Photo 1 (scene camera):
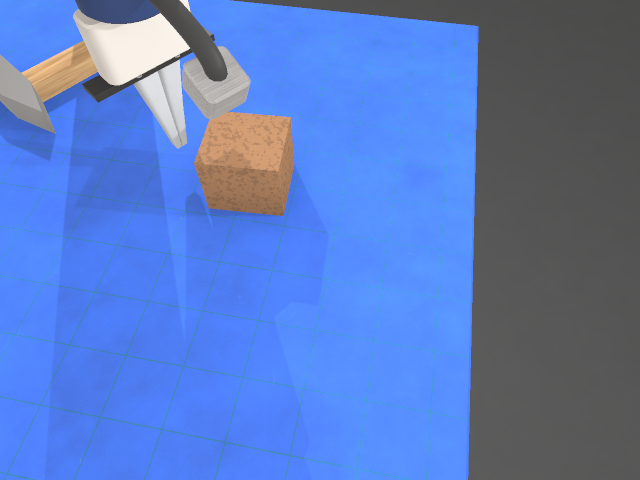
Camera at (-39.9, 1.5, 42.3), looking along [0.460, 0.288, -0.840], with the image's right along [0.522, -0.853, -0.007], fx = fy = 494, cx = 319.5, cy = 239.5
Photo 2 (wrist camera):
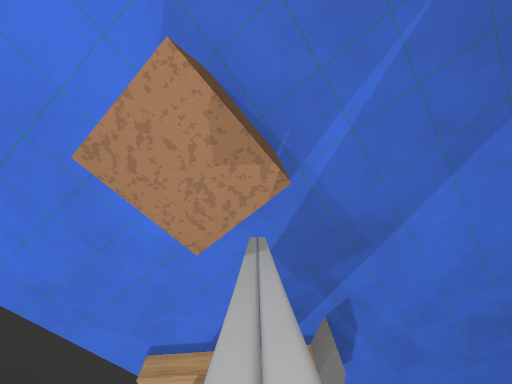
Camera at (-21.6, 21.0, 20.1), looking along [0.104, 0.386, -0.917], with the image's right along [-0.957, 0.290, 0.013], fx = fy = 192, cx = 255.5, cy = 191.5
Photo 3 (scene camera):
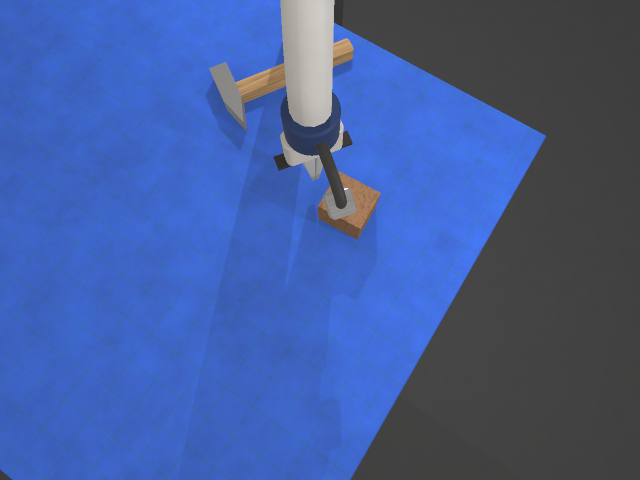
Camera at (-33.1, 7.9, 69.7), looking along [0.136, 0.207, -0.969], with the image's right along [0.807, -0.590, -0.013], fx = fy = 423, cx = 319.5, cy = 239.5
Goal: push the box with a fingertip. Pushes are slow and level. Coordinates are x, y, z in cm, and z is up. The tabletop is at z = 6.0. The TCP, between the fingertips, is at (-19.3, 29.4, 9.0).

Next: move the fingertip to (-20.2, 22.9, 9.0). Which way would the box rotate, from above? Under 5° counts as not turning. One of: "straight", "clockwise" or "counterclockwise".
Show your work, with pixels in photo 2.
The push goes from (257, 241) to (239, 150).
In photo 2, it goes mostly up.
The center of mass is at (202, 154).
The push's line passes right of the center of mass.
Pushing up, right of the center of mass, turns it counterclockwise.
Answer: counterclockwise

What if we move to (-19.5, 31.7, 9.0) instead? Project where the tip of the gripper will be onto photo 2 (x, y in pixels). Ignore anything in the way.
(267, 264)

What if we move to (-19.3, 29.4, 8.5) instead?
(257, 236)
